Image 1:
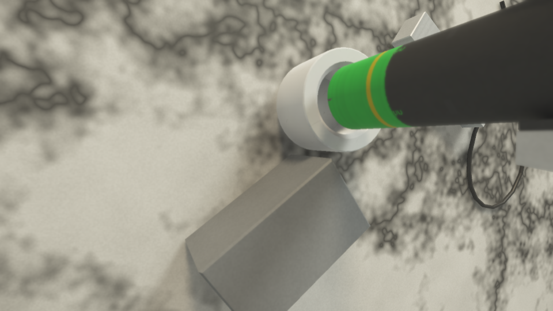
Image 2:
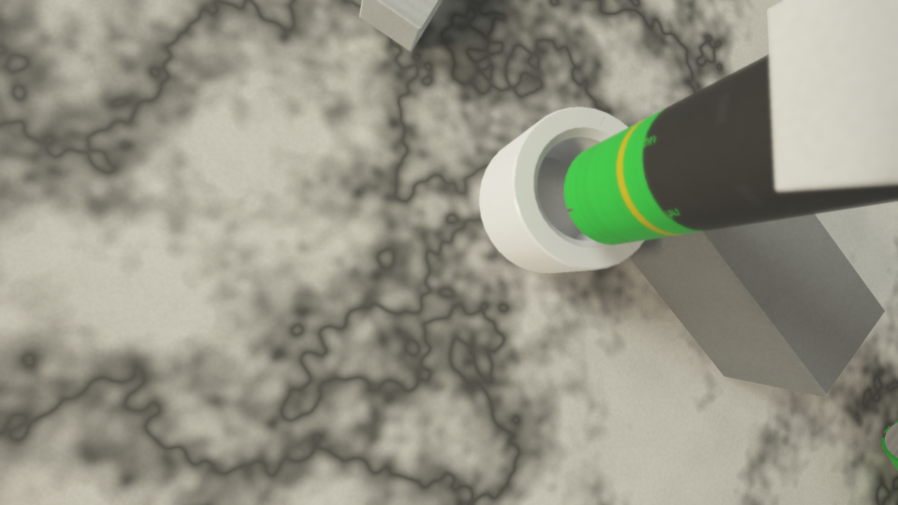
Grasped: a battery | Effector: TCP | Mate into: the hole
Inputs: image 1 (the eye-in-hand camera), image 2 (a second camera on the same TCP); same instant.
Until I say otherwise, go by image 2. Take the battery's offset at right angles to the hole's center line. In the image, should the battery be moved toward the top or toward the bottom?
Top
